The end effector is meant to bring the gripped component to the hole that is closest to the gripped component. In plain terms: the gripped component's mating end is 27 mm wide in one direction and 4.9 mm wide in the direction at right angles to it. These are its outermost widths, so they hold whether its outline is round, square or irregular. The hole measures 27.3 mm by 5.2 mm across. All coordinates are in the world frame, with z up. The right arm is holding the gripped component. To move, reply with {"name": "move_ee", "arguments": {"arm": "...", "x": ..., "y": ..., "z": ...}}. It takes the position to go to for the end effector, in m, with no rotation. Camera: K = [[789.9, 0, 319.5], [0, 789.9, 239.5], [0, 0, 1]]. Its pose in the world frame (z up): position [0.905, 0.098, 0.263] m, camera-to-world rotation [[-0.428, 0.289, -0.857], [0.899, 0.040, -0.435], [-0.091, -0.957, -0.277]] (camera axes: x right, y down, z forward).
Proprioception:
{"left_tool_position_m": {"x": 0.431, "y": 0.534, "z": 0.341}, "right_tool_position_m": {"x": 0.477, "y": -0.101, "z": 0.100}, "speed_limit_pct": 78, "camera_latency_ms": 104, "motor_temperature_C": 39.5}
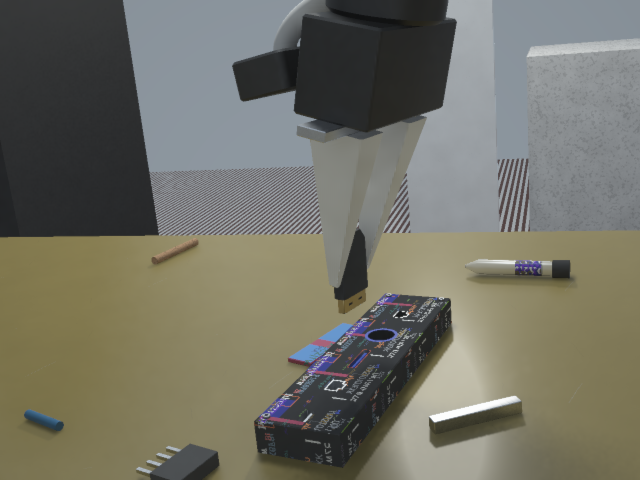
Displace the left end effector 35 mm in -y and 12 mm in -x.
{"name": "move_ee", "arguments": {"arm": "left", "x": 0.419, "y": 0.499, "z": 0.341}}
